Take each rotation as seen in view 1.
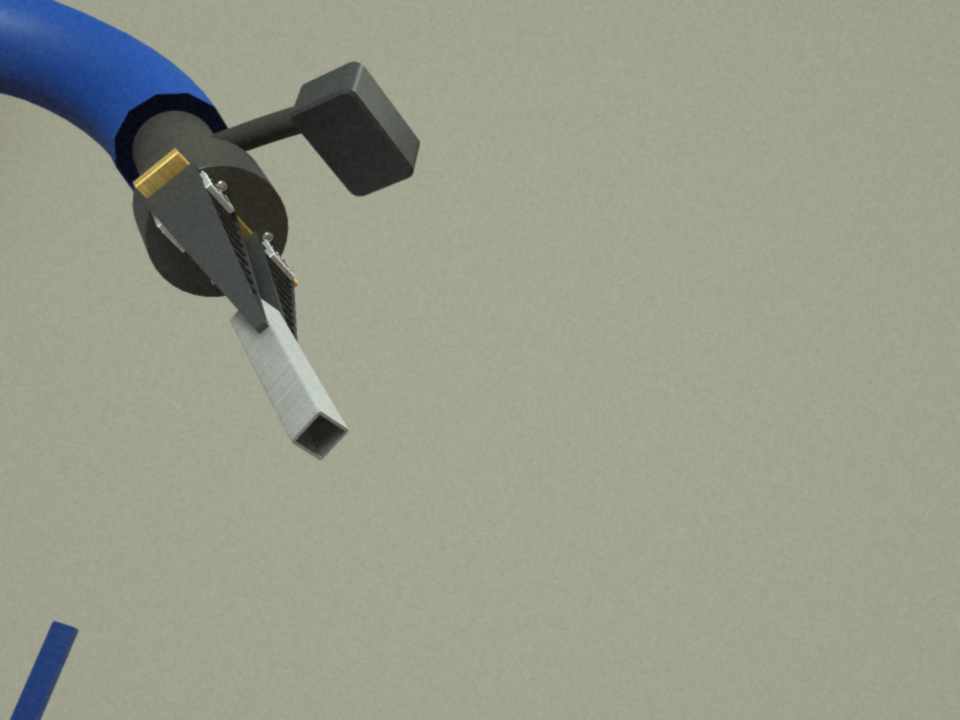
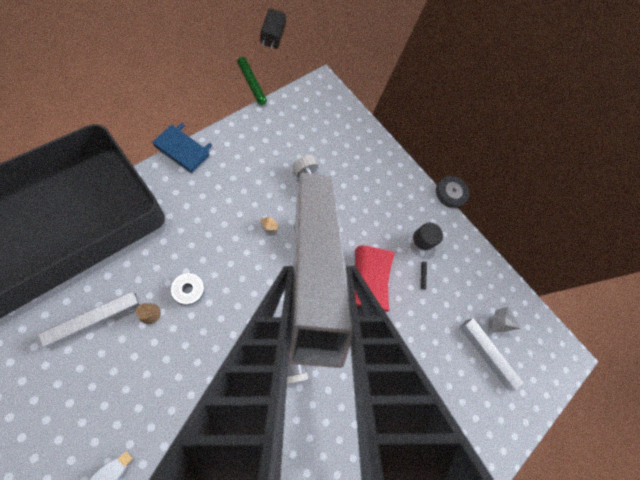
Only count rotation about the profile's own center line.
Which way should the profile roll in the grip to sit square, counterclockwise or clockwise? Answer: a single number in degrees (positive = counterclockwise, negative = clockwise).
-9
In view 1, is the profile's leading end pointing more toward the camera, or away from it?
toward
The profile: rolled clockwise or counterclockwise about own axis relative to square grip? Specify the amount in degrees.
9° counterclockwise
